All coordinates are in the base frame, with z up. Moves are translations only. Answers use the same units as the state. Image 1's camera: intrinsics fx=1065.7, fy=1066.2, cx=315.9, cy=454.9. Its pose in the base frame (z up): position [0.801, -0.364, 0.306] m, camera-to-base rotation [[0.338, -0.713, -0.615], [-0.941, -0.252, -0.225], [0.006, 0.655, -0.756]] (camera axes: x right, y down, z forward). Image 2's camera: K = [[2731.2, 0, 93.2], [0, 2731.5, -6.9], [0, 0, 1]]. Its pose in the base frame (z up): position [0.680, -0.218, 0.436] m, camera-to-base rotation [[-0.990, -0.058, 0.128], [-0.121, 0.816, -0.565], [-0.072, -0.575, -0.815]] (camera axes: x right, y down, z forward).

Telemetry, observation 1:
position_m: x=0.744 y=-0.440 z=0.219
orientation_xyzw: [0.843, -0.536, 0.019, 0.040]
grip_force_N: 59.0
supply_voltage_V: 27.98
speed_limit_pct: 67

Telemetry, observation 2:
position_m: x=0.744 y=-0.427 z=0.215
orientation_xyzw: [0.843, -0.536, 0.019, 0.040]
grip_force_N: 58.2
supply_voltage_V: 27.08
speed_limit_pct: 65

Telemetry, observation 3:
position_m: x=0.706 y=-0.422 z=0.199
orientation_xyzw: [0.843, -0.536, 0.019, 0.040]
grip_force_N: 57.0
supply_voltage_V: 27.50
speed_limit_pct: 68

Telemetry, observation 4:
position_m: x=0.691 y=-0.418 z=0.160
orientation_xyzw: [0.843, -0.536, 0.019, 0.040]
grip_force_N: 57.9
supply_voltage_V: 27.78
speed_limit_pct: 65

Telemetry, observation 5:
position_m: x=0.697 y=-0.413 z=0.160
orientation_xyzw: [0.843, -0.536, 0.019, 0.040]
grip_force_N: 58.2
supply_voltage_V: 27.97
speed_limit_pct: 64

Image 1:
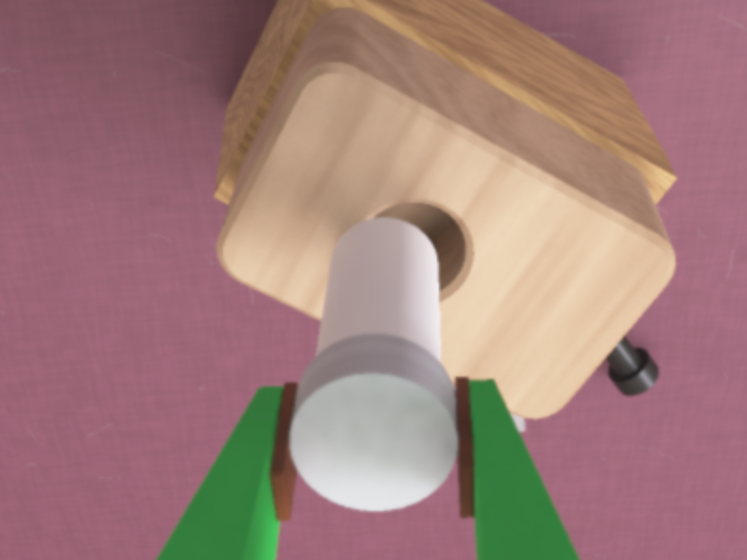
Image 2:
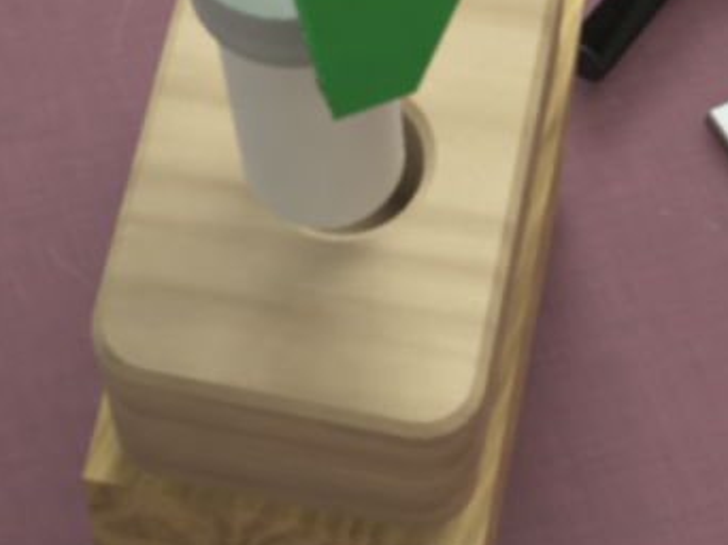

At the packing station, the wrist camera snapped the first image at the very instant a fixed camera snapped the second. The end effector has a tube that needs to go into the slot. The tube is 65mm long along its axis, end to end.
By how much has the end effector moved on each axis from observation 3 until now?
x=-0.009 y=0.009 z=-0.039
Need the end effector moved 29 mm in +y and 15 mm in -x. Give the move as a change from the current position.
x=-0.015 y=0.029 z=0.000
